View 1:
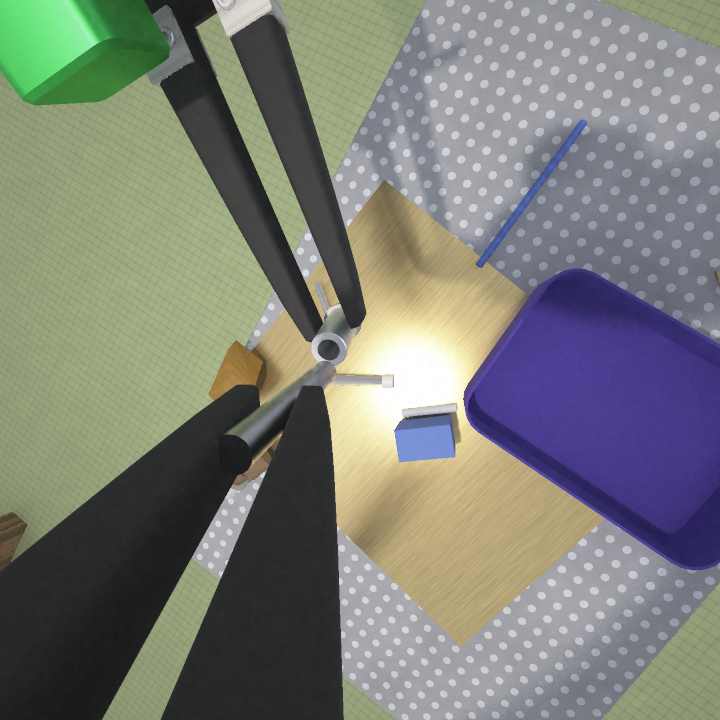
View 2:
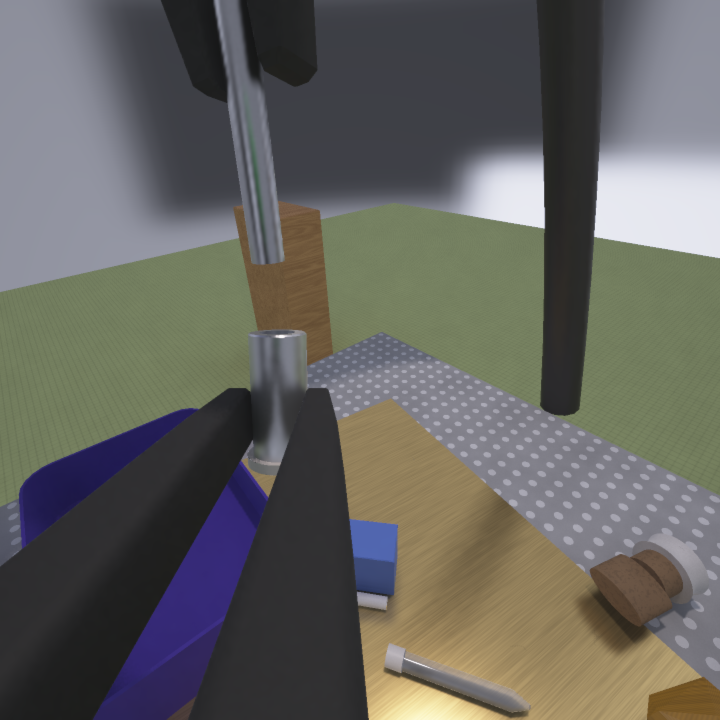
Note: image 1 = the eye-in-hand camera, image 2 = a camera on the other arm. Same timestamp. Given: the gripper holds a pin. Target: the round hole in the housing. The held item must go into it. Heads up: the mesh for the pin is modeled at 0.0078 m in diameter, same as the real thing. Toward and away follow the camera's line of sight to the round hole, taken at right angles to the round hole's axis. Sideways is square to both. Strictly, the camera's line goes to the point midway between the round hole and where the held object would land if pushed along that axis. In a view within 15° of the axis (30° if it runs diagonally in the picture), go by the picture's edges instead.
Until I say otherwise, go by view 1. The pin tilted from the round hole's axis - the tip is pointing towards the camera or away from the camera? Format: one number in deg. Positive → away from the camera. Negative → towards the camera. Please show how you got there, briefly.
If it were straight, the pin would be seen about 30° from end-on
It's seen about 20° from end-on
Its back end leans 30 - 20 = 10° towards the camera, so its tip points away from the camera
Answer: +10

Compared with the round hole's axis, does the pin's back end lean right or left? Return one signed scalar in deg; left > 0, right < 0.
+8
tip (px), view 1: (325, 372)
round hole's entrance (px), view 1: (328, 350)
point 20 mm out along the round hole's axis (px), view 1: (316, 374)
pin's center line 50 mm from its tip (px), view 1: (263, 426)
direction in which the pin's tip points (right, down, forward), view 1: [0.18, -0.20, 0.96]
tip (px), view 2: (268, 261)
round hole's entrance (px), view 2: (277, 332)
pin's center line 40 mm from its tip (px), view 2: (240, 55)
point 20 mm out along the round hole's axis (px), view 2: (274, 246)
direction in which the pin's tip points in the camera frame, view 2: [0.04, 0.92, 0.40]
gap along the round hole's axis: 16.7 mm
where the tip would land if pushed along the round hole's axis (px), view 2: (271, 331)
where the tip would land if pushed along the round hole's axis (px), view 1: (334, 351)
